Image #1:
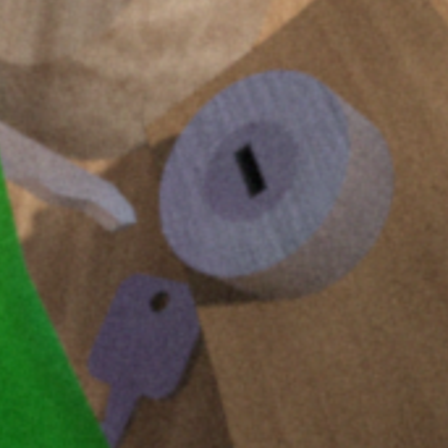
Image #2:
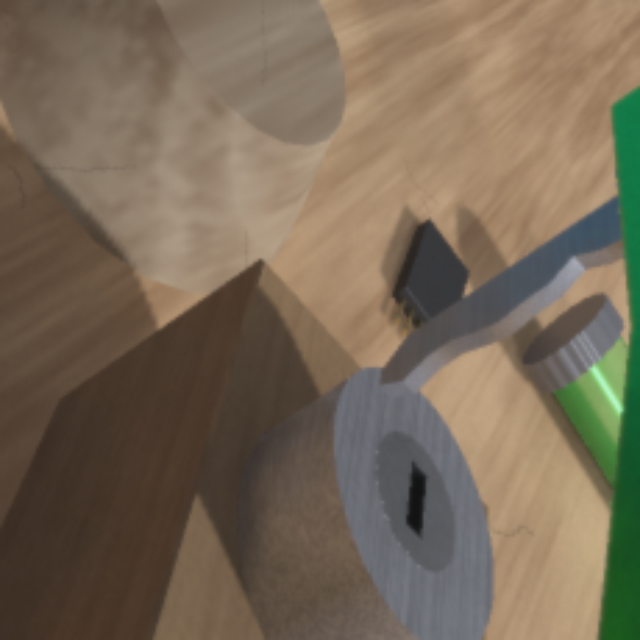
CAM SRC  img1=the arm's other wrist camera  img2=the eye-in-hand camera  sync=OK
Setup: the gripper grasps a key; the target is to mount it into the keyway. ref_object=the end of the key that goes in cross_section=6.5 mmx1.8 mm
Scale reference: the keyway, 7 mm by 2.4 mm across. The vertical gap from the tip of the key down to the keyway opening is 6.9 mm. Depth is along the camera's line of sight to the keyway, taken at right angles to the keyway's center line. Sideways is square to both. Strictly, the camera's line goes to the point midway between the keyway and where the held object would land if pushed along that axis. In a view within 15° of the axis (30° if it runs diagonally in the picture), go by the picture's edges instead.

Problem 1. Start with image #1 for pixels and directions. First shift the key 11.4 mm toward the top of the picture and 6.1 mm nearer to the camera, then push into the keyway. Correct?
Yes. It's already straight, so go ahead.
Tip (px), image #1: [128, 219]
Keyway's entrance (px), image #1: [250, 170]
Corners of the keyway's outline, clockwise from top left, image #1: [233, 153], [249, 142], [267, 188], [250, 199]
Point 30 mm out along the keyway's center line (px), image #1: [87, 65]
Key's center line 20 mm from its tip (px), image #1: [9, 156]
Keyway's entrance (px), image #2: [416, 499]
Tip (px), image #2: [386, 383]
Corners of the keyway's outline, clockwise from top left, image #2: [411, 460], [426, 476], [420, 539], [405, 523]
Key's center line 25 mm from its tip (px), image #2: [593, 245]
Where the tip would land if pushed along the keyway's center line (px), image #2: [332, 420]
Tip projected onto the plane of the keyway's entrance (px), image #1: [162, 236]
